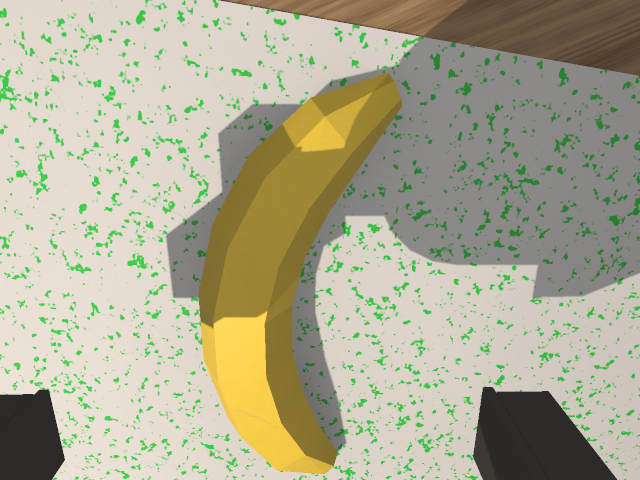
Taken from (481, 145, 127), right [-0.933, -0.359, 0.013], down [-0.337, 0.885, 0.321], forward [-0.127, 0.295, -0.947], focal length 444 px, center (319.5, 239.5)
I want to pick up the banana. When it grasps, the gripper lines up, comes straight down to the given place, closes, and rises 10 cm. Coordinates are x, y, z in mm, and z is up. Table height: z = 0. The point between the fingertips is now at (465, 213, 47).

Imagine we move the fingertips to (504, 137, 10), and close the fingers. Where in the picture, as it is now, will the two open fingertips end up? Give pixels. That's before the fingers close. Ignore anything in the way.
(42, 18) and (429, 20)

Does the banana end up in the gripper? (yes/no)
no

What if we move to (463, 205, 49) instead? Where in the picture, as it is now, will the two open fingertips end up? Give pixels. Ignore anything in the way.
(72, 406) and (509, 404)

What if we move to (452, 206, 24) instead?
(162, 357) and (505, 355)
